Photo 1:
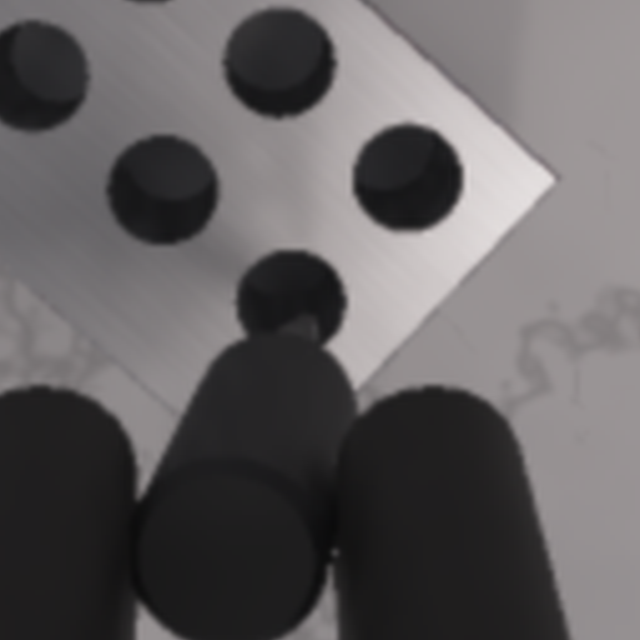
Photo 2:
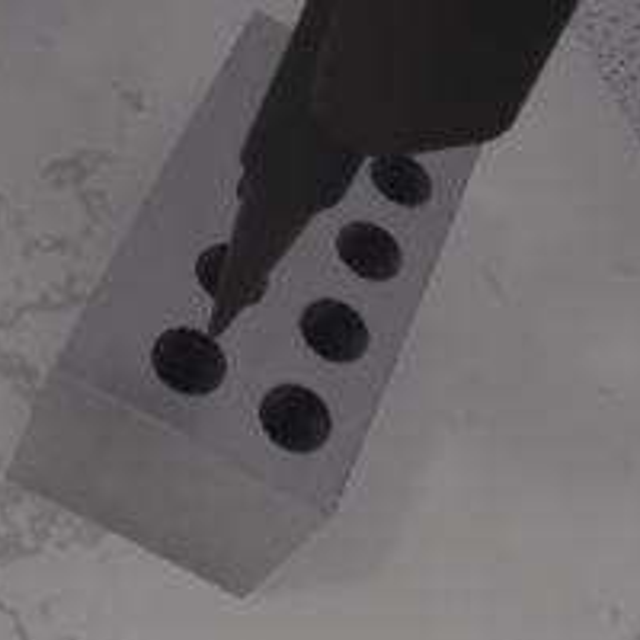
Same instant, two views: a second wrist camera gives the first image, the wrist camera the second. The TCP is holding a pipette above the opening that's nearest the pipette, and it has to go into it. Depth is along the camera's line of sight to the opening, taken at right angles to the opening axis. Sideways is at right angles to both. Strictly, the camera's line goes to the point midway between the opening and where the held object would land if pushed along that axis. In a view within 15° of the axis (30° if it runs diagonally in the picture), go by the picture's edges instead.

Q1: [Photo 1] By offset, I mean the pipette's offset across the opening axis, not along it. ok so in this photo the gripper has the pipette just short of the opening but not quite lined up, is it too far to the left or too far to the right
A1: too far to the right

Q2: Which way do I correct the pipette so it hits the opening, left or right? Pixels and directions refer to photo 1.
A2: left

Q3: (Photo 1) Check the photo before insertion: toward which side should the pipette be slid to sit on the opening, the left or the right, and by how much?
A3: The left, 1 mm

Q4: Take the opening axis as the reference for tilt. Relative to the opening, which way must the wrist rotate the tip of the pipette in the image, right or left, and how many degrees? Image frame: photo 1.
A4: Left, 5.5 degrees

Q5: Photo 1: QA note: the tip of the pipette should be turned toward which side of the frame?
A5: Left
